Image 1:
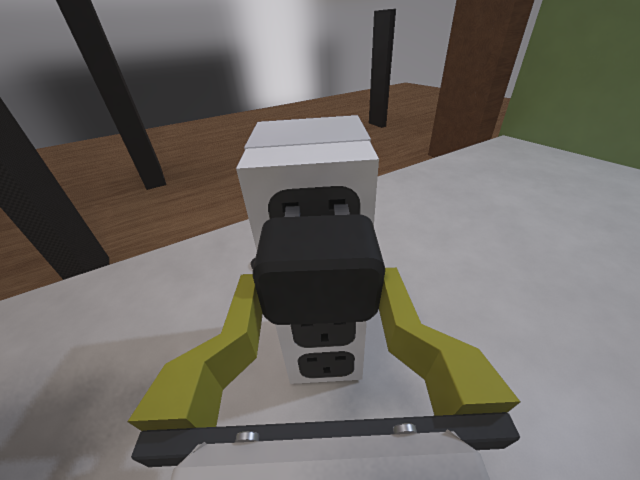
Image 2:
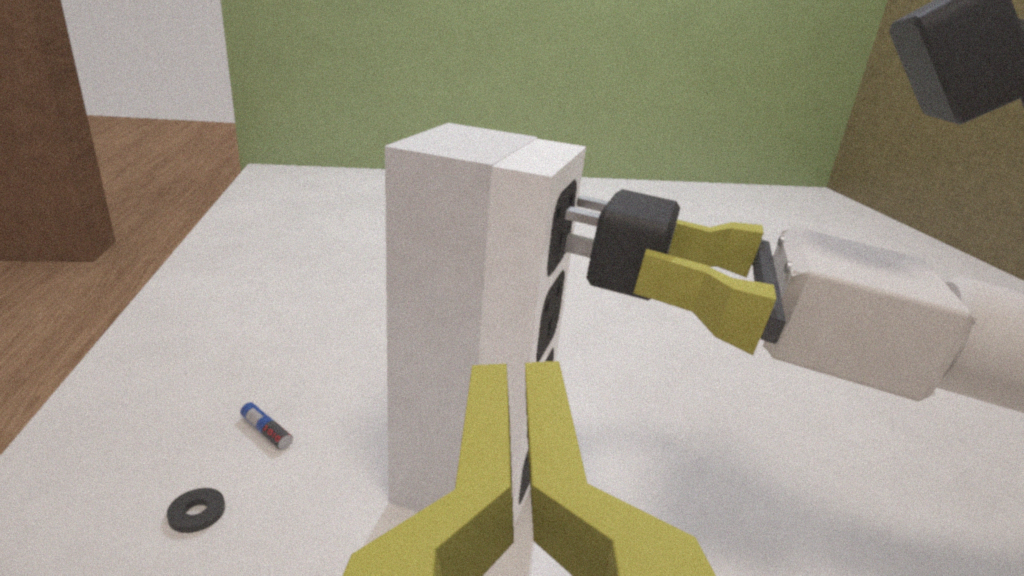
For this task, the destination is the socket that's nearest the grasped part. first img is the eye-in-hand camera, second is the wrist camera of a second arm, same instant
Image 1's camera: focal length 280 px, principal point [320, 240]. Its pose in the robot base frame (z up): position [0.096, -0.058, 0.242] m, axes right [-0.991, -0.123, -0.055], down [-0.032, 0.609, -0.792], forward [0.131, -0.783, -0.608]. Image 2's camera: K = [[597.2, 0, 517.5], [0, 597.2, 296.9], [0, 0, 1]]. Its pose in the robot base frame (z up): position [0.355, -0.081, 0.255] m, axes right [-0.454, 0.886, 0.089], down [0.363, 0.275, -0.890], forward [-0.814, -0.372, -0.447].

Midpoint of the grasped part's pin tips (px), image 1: [317, 224]
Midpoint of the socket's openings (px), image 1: [315, 223]
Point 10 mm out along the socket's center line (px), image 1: [315, 235]
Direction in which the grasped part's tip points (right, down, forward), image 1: [-0.03, -0.64, 0.77]
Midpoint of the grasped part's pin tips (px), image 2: [568, 226]
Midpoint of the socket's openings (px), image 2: [562, 227]
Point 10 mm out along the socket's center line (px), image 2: [584, 231]
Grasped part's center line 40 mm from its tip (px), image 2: [657, 247]
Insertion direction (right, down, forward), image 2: [-0.95, -0.22, 0.24]
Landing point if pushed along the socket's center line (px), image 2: [563, 225]
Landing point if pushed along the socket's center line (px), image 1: [317, 221]
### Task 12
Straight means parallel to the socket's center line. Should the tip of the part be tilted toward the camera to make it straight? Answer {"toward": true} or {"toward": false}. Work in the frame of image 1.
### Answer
{"toward": false}
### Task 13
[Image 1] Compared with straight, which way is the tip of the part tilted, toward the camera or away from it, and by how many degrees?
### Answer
Toward the camera, 3°
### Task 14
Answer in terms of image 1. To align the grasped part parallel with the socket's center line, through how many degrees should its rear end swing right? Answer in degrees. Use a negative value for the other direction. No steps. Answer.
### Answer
0
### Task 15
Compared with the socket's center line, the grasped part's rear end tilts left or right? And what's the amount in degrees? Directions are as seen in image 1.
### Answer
0°
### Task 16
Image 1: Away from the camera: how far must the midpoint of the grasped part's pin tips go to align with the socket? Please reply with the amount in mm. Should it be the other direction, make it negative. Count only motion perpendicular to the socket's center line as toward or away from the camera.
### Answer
1
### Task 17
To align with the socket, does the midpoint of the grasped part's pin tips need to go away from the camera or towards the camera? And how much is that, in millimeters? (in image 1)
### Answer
Away, 1 mm
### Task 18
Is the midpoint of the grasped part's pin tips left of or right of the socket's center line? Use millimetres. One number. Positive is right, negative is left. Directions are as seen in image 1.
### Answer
1
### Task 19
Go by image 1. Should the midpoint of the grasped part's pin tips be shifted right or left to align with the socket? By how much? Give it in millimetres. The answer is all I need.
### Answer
Left, 1 mm
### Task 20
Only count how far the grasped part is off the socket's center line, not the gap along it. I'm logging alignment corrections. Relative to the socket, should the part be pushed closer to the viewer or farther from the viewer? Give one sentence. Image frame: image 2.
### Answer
It should be pushed closer to the viewer.
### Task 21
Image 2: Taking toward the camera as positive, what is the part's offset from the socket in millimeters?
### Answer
-1 mm
